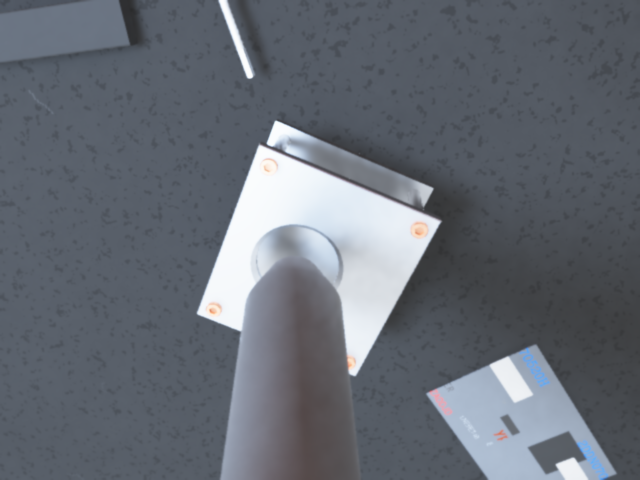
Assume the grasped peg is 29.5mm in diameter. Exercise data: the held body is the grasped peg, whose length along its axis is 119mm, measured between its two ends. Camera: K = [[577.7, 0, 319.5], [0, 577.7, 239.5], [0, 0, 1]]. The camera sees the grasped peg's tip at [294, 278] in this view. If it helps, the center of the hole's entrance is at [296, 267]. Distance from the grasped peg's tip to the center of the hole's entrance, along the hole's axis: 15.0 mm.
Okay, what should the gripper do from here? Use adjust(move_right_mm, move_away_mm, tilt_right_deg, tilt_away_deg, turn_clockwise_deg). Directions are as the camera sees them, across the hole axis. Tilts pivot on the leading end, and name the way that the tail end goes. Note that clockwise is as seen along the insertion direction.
adjust(-0.2, 4.1, -8, -3, 0)
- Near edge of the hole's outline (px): [306, 230]
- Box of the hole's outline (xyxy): [255, 228, 338, 303]
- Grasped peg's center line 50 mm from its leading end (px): [292, 387]
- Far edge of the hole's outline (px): [286, 301]
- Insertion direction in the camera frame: [0.10, -0.42, 0.90]
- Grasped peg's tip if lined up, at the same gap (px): [290, 288]
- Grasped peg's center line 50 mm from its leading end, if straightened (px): [266, 373]
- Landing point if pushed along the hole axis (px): [299, 257]
